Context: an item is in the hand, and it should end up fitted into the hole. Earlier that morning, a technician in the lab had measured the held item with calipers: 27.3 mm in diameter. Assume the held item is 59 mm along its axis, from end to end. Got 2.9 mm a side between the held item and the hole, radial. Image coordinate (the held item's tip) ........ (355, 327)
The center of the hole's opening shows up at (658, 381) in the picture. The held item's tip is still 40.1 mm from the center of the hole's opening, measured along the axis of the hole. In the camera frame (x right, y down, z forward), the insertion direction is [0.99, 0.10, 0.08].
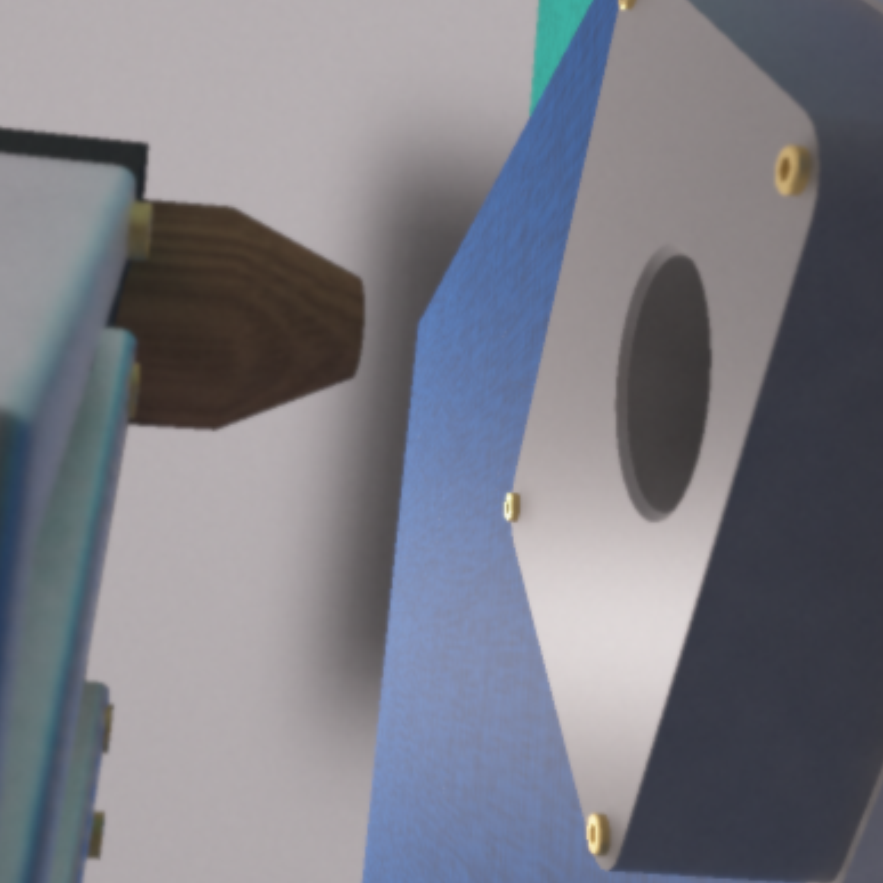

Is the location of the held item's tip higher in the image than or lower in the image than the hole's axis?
higher

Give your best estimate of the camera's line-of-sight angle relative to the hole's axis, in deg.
71°

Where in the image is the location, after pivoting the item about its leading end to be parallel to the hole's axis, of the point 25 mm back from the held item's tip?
(152, 308)

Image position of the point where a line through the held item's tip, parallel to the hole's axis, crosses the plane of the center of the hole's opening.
(671, 358)

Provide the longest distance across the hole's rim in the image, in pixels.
259 px

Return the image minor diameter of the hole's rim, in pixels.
87 px

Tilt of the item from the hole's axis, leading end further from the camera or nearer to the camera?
further

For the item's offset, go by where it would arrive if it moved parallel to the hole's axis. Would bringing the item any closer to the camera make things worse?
Yes

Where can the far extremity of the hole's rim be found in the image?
(619, 376)

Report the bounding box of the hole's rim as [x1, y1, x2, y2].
[618, 253, 707, 512]

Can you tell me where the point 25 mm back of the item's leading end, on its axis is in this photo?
(151, 312)

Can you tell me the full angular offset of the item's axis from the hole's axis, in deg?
4°
